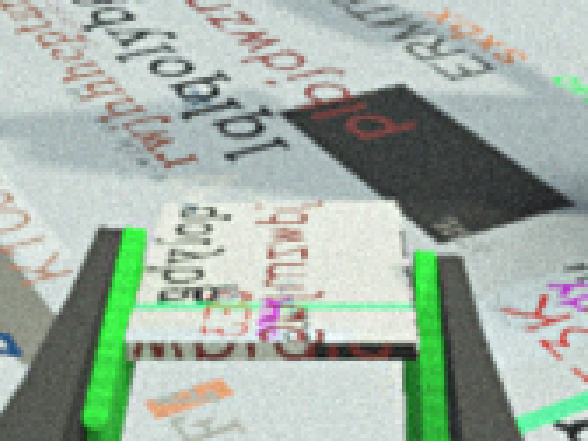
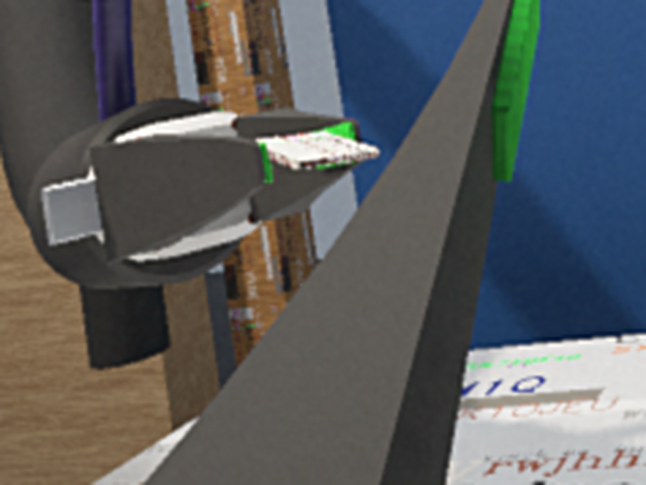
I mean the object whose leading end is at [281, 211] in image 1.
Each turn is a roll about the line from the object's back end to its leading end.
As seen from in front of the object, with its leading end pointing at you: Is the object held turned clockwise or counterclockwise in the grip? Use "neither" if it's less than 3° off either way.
clockwise
